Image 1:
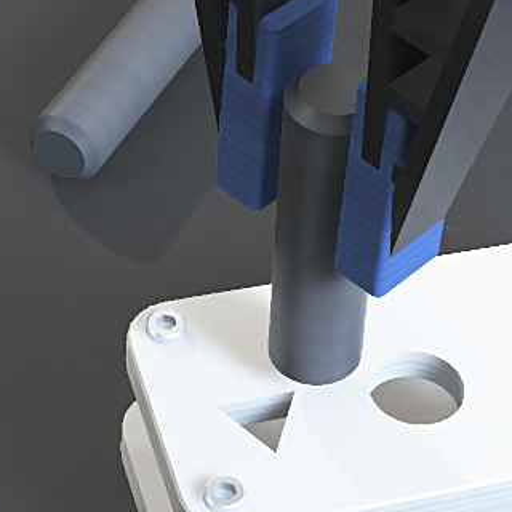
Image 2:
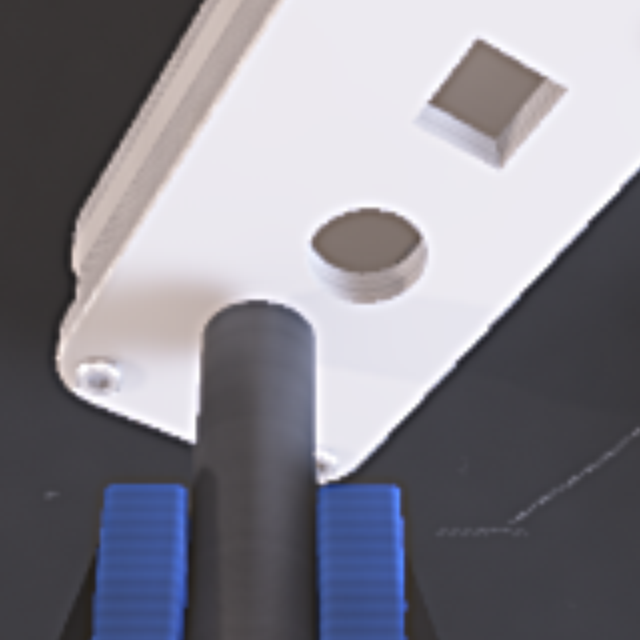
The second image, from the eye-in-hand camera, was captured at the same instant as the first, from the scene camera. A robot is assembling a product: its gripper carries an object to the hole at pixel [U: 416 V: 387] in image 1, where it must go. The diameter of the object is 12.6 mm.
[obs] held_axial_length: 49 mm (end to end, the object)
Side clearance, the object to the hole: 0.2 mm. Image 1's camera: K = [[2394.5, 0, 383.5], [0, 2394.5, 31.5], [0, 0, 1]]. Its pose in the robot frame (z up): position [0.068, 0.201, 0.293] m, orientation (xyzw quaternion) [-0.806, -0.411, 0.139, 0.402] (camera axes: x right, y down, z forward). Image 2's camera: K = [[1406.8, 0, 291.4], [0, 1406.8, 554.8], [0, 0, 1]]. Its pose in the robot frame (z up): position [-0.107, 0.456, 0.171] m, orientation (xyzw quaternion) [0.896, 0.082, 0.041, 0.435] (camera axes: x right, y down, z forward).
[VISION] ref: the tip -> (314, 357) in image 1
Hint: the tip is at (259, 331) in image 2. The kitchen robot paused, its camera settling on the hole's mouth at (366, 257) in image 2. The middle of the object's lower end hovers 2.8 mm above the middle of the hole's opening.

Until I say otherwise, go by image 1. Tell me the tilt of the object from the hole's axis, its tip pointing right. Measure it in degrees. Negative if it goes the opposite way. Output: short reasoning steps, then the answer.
Tip at (314, 357)
30 mm back along its center line: (327, 199)
If it were straight, that would be at (335, 196)
The difference has a component of 7.1 px left
At about 7.96 px/mm, that's 7.1 / 7.96 = 0.9 mm
Its back end leans asin(0.9 / 30) = 2° that way, so its tip points right
Answer: 2
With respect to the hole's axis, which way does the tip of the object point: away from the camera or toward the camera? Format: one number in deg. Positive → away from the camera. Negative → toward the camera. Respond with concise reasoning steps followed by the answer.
Tip at (314, 357)
30 mm back along its center line: (327, 199)
If it were straight, that would be at (335, 196)
The difference has a component of 4.5 px toward the camera
At about 5.52 px/mm, that's 4.5 / 5.52 = 0.8 mm
Its back end leans asin(0.8 / 30) = 2° that way, so its tip points away from the camera
Answer: 2
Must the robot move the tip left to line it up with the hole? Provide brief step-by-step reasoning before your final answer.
Tip at (314, 357), hole at (416, 387)
Gap along the axis ≈ 2.8 mm
Pushed straight in, it lands at (312, 371)
Its miss has a component of 105.2 px left
Scale that way ≈ 7.44 px/mm
Offset = 105.2 / 7.44 = 14.1 mm
Answer: no
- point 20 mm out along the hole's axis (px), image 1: (434, 283)
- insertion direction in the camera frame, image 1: [-0.11, 0.76, 0.64]
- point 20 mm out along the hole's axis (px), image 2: (374, 390)
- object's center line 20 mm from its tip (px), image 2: (255, 471)
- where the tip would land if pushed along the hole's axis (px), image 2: (259, 314)
